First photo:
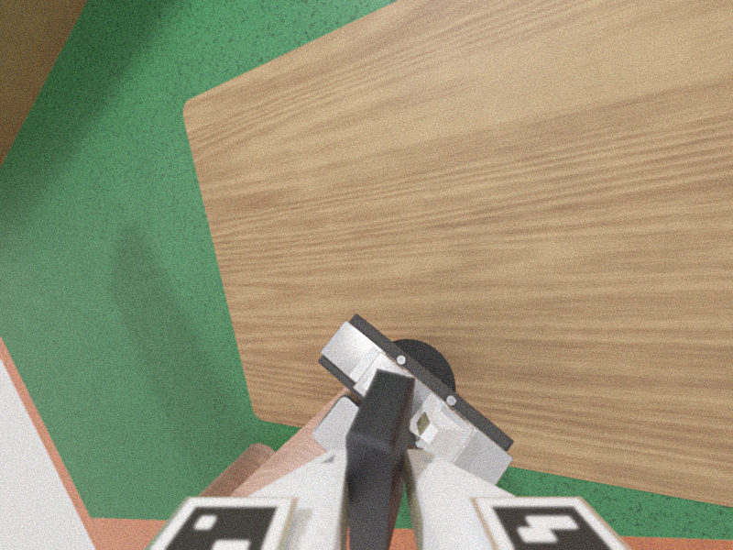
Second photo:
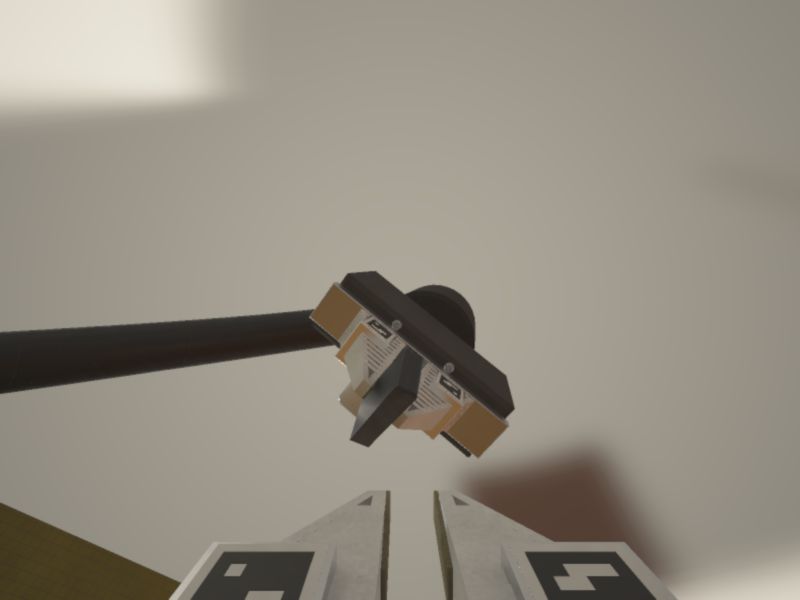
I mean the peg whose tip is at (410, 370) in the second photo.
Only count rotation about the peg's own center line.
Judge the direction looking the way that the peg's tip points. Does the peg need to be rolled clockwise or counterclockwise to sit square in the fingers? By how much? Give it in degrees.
counterclockwise, 20°
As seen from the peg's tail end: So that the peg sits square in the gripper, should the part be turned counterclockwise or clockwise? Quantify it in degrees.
counterclockwise, 20°
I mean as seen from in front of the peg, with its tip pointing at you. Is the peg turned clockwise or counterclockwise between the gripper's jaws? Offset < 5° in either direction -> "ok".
counterclockwise
